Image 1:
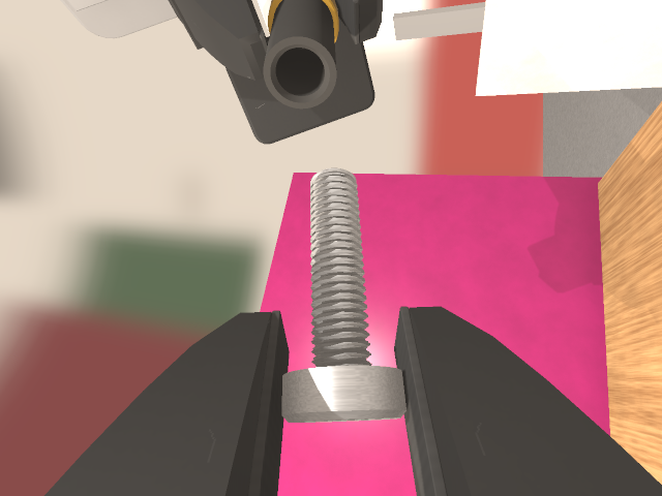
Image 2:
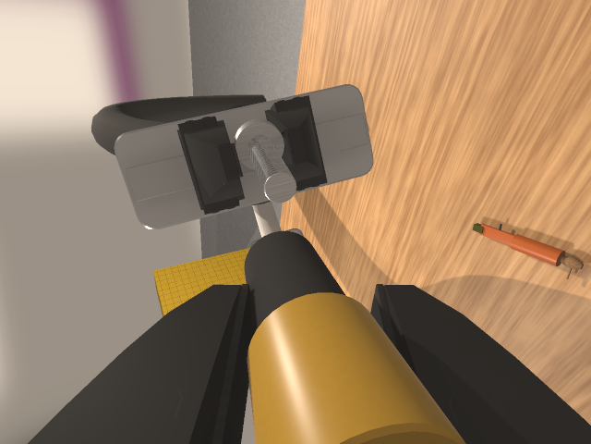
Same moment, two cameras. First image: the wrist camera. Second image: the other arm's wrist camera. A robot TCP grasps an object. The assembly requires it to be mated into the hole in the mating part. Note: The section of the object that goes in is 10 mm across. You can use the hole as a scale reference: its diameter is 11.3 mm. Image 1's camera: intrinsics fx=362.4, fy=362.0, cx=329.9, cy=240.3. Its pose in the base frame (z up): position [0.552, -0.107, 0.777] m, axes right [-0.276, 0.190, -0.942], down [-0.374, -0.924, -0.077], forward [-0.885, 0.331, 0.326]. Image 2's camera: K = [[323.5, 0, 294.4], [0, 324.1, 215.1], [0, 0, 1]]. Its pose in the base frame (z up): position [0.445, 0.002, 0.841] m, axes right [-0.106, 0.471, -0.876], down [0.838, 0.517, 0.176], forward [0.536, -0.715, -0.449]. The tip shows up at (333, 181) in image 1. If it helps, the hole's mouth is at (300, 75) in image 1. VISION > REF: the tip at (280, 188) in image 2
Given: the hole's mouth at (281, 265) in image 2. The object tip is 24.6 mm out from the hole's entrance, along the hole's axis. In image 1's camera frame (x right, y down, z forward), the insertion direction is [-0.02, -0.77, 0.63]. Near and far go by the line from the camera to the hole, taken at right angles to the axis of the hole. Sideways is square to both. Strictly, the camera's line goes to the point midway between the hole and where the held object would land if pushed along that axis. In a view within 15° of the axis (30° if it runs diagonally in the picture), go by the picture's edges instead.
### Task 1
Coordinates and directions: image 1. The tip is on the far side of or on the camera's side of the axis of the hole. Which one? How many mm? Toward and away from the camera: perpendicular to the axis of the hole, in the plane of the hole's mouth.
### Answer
10.3 mm to the far side
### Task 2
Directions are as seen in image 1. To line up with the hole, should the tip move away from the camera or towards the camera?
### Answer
Towards
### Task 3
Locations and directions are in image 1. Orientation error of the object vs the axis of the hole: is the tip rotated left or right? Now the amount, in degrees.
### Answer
1° left
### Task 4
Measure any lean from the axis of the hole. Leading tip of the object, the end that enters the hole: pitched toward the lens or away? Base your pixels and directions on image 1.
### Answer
Toward the lens
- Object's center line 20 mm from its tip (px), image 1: (337, 270)
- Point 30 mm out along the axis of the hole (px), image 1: (294, 157)
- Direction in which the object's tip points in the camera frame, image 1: [-0.03, -0.89, 0.46]
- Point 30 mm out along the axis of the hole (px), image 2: (264, 222)
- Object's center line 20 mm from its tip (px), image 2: (268, 163)
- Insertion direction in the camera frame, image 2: [0.21, 0.30, -0.93]
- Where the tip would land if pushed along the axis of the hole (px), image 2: (300, 214)
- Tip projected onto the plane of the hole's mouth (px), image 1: (330, 116)
